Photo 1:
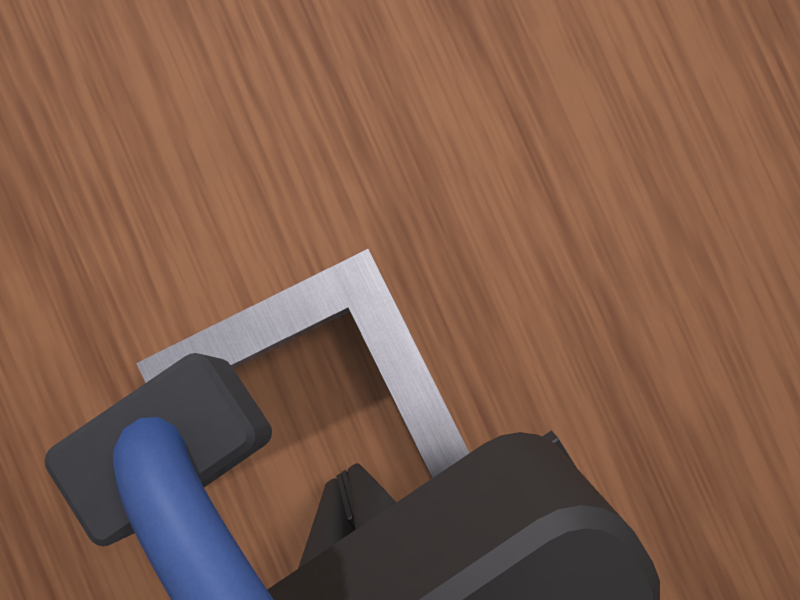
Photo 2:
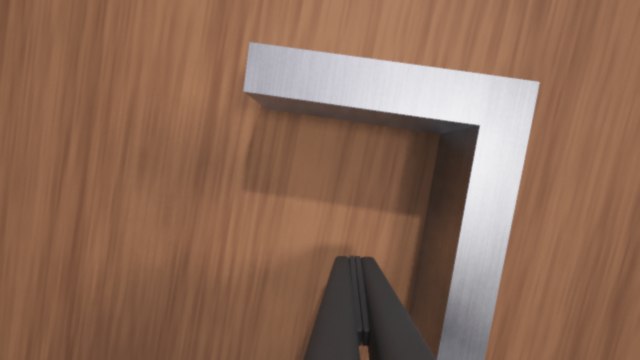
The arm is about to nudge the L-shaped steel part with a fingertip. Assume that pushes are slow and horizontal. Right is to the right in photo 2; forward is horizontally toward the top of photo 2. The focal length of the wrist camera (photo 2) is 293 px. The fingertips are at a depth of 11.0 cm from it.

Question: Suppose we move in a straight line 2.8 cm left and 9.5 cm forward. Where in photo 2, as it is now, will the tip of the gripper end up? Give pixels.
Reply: (276, 0)

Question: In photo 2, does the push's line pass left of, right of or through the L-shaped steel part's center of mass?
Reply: Left of it

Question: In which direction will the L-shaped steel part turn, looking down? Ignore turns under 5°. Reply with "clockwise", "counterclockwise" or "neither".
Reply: clockwise

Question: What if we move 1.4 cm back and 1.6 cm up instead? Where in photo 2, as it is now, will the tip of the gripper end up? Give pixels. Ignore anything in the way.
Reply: (358, 322)
